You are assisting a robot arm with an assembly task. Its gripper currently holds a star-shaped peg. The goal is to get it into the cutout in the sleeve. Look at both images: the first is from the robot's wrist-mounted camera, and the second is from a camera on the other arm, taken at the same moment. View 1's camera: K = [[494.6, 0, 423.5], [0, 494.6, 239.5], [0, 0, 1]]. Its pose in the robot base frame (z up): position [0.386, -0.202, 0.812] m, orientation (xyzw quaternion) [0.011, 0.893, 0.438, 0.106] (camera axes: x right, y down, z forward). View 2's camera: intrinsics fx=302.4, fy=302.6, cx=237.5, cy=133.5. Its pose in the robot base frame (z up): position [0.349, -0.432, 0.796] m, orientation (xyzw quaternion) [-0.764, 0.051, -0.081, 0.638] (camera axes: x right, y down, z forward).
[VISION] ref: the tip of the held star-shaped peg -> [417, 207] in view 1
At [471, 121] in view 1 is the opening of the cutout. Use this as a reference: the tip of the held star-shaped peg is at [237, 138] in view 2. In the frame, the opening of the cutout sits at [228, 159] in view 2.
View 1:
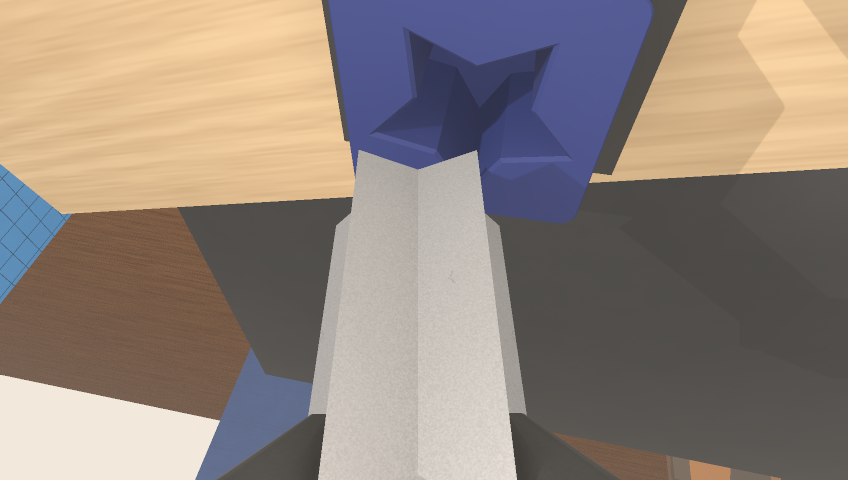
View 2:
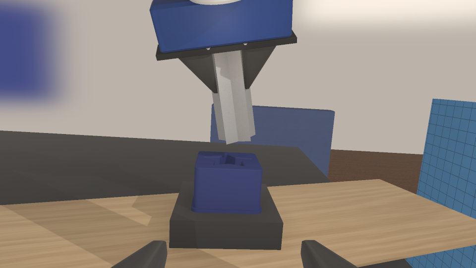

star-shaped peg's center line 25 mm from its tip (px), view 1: [417, 291]
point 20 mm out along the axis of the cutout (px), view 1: [460, 177]
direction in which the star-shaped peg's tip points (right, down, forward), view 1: [-0.01, -0.76, 0.65]
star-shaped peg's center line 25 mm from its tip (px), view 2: [234, 116]
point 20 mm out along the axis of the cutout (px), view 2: [229, 141]
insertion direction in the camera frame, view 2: [-0.06, 0.98, 0.17]
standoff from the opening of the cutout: 21.5 mm
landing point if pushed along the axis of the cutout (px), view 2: [236, 157]
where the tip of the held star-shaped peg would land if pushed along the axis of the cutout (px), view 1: [432, 147]
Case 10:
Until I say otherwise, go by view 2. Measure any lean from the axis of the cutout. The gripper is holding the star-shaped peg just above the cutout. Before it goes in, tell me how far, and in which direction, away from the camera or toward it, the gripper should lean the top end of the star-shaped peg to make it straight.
4 degrees, away from the camera
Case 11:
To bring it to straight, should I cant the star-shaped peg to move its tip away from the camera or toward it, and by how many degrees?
Tip toward the camera, 4°
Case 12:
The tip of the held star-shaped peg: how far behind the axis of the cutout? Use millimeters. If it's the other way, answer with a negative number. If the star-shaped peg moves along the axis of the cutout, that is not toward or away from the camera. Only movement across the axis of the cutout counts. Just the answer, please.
11.0
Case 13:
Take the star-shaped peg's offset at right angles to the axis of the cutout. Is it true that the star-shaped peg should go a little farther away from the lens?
No
